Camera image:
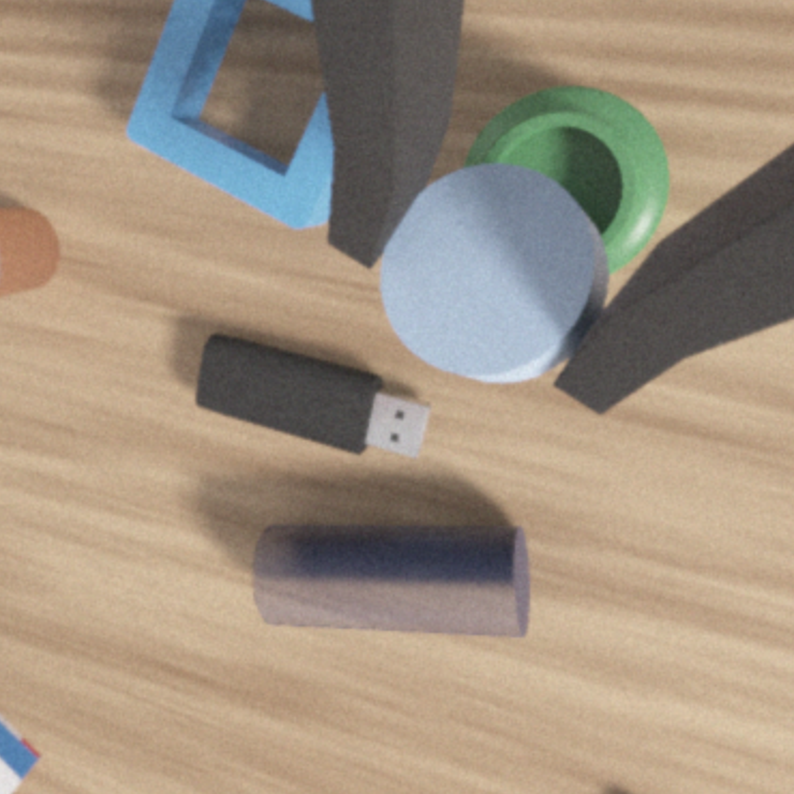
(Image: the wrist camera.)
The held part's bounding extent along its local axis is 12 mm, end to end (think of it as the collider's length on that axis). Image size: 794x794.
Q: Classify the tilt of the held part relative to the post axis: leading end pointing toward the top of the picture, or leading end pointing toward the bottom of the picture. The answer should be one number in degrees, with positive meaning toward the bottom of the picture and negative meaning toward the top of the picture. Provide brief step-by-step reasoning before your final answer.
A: Leading end at [504, 283]
10 mm back along its center line: [485, 271]
If it were straight, that would be at [494, 292]
The difference has a component of 20.0 px toward the top of the picture
At about 7.47 px/mm, that's 20.0 / 7.47 = 2.7 mm
Its tail end leans asin(2.7 / 10) = 16° that way, so its leading end points toward the bottom of the picture
Final answer: +16

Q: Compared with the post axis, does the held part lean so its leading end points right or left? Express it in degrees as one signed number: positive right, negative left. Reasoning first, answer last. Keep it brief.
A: Leading end at [504, 283]
10 mm back along its center line: [485, 271]
If it were straight, that would be at [494, 292]
The difference has a component of 11.0 px left
At about 7.66 px/mm, that's 11.0 / 7.66 = 1.4 mm
Its tail end leans asin(1.4 / 10) = 8° that way, so its leading end points right
Final answer: +8

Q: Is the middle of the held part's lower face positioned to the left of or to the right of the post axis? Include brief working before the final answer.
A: Leading end at [504, 283], post at [552, 192]
Gap along the axis ≈ 12.7 mm
Pushed straight on, it lands at [515, 274]
Its miss has a component of 30.9 px left
Scale that way ≈ 6.85 px/mm
Offset = 30.9 / 6.85 = 4.5 mm
Final answer: Left

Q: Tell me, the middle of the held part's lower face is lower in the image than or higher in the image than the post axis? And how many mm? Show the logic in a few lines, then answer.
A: Leading end at [504, 283], post at [552, 192]
Gap along the axis ≈ 12.7 mm
Pushed straight on, it lands at [515, 274]
Its miss has a component of 83.2 px toward the bottom of the picture
Scale that way ≈ 6.67 px/mm
Offset = 83.2 / 6.67 = 12.5 mm
Final answer: Lower, 12.5 mm
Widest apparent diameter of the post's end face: 163 px
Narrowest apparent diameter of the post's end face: 150 px
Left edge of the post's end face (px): [475, 191]
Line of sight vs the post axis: 5°
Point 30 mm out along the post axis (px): [530, 200]
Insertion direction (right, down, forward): [0.40, -0.23, 0.89]
